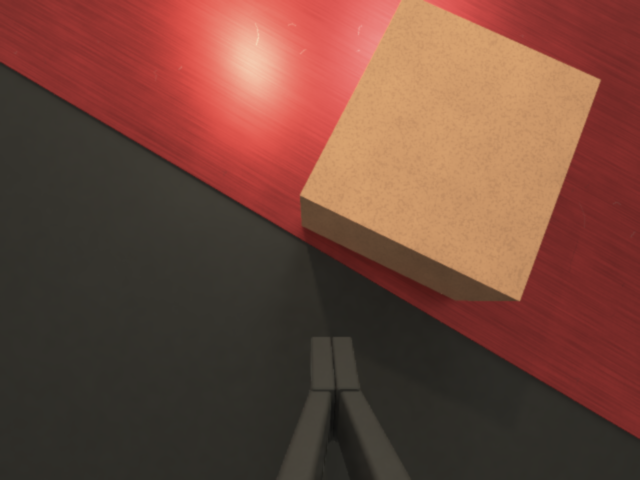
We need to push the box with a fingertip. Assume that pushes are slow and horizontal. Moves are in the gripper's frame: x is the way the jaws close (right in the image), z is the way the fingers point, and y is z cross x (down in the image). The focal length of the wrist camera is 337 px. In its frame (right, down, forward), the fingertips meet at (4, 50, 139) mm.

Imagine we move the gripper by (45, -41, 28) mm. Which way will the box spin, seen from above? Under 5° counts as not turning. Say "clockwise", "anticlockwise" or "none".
anticlockwise

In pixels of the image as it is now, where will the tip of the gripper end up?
(432, 243)

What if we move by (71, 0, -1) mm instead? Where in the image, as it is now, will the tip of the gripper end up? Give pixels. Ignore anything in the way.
(501, 364)

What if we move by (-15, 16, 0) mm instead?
(294, 391)

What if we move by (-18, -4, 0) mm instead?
(285, 353)

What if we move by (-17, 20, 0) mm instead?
(287, 396)
